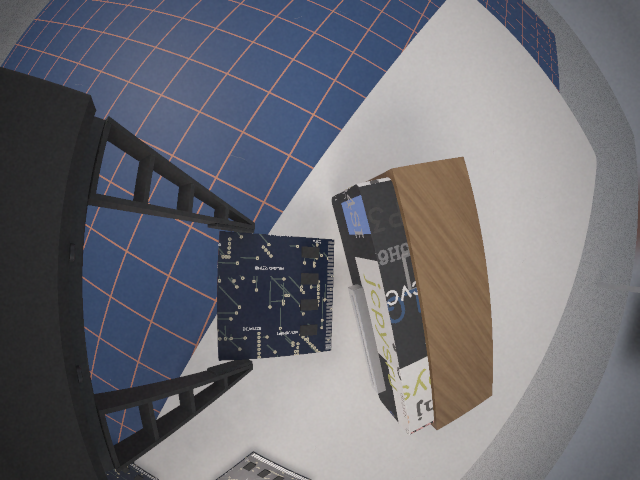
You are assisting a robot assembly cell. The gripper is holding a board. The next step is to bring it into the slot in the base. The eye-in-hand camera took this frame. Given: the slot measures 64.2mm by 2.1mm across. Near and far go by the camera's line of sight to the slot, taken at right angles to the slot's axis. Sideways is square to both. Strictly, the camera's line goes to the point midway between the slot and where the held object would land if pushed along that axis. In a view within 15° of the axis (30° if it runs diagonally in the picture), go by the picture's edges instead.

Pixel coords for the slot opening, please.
(363, 344)
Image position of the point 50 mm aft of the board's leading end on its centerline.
(243, 297)
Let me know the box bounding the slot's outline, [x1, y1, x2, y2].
[351, 296, 373, 385]
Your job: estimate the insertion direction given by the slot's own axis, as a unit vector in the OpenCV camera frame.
[0.95, -0.26, 0.19]
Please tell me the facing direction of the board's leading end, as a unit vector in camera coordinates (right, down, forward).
[0.89, 0.06, 0.45]
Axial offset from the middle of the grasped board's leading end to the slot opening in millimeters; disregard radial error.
11.3 mm
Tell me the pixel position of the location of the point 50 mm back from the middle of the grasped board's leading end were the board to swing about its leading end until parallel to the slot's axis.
(246, 321)
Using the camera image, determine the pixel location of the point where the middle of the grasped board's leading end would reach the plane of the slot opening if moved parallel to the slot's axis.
(351, 290)
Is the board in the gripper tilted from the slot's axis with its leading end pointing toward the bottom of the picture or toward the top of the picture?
Down
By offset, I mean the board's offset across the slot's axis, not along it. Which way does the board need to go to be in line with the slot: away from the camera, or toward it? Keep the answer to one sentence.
It needs to go away from the camera.
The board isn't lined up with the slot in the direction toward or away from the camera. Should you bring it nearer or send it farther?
Farther
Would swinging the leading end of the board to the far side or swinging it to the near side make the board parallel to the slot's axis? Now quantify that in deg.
Near side, 21.6°
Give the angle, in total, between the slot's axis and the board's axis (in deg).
24.2°
